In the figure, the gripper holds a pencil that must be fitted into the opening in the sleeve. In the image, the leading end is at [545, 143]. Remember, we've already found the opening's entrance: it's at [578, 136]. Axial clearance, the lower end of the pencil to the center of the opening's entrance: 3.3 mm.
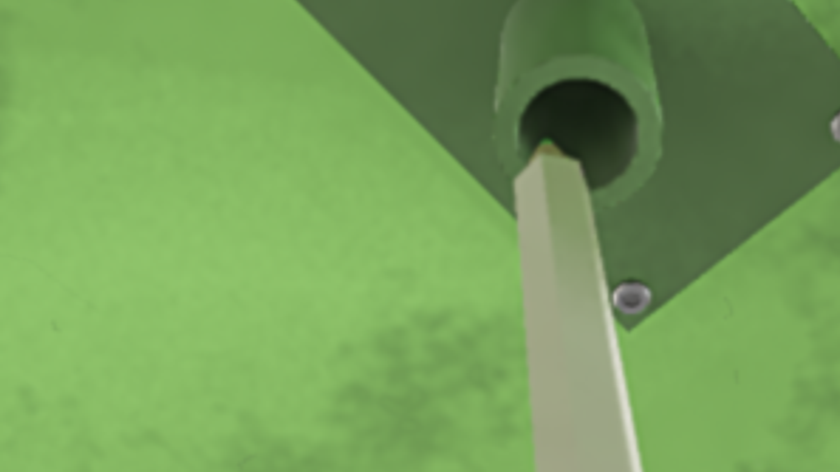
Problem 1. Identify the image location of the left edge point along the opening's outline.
[517, 137]
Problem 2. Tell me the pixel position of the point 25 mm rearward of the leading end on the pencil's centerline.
[555, 217]
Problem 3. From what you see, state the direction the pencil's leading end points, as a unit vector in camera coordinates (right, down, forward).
[-0.12, -0.44, 0.89]
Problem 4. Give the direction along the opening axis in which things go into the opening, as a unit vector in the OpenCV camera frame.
[-0.07, -0.45, 0.89]
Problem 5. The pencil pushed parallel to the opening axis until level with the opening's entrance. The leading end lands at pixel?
[546, 134]
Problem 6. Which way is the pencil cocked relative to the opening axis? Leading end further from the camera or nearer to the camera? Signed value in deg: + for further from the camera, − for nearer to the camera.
+0.8
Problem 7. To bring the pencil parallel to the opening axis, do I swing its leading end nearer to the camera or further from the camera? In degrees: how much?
0.8 degrees nearer
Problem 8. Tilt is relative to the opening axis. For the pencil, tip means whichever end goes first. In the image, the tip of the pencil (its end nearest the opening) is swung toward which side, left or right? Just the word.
left
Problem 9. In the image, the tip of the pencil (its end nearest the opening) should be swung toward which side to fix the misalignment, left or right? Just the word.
right
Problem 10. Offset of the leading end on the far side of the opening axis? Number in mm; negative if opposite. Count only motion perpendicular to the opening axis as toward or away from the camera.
-0.3
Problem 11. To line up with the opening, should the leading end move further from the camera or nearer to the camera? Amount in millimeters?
0.3 mm further
